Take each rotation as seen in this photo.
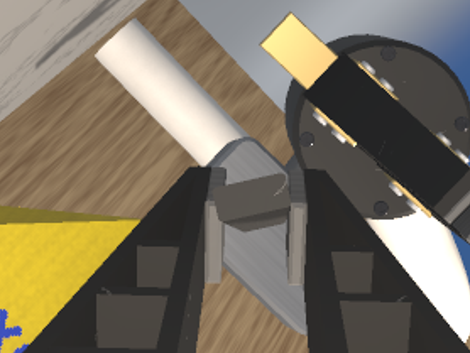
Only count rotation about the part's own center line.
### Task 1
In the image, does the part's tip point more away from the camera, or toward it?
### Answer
away
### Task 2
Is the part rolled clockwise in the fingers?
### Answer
no
